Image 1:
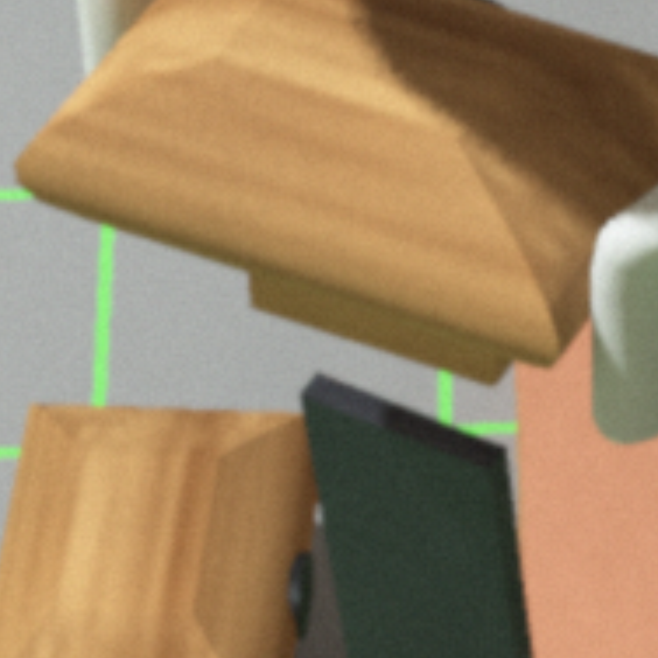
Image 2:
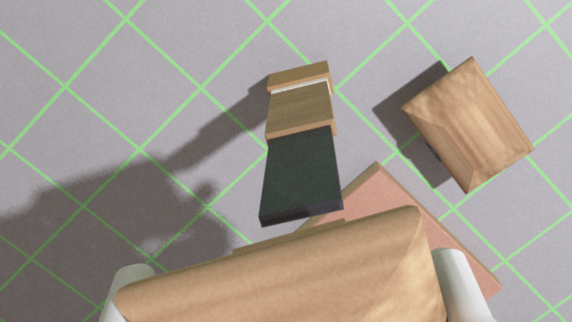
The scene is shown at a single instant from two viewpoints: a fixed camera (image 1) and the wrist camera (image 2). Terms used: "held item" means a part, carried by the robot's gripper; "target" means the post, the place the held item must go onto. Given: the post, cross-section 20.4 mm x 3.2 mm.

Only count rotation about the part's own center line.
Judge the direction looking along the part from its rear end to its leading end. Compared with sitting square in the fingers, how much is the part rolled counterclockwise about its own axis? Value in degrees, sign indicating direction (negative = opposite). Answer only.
16

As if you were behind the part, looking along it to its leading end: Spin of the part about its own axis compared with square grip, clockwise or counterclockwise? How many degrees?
16 degrees counterclockwise
